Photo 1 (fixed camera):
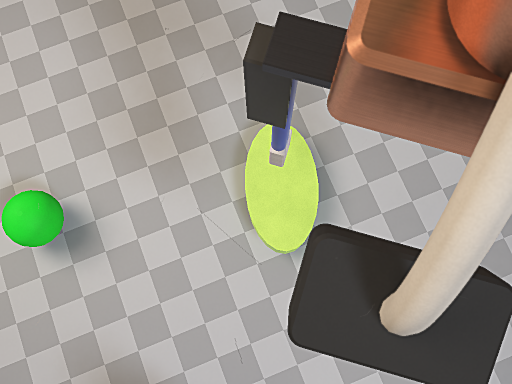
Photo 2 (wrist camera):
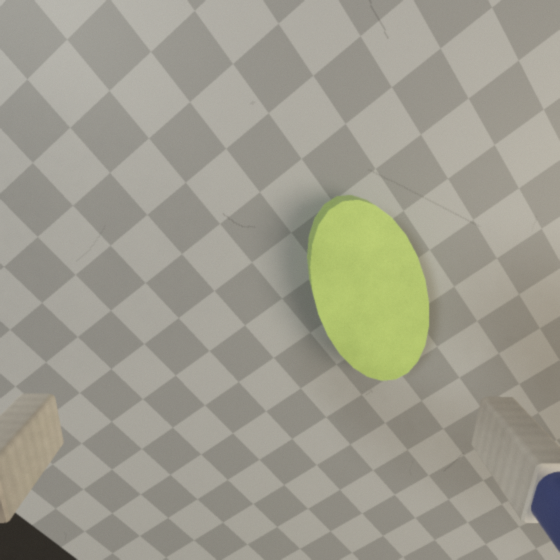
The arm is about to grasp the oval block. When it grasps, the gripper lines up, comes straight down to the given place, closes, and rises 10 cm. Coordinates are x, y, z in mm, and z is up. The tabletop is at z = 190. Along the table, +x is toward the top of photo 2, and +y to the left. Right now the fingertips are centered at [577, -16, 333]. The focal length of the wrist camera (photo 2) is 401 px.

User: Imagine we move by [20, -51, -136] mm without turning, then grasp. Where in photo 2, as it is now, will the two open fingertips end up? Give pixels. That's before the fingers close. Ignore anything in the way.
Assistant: [265, 232] and [456, 235]

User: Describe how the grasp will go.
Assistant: It's held firmly, and lifts cleanly.

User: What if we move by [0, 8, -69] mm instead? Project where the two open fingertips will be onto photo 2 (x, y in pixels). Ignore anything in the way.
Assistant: [123, 313] and [380, 315]

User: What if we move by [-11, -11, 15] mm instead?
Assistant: [82, 497] and [541, 498]

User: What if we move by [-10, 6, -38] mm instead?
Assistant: [103, 373] and [405, 375]
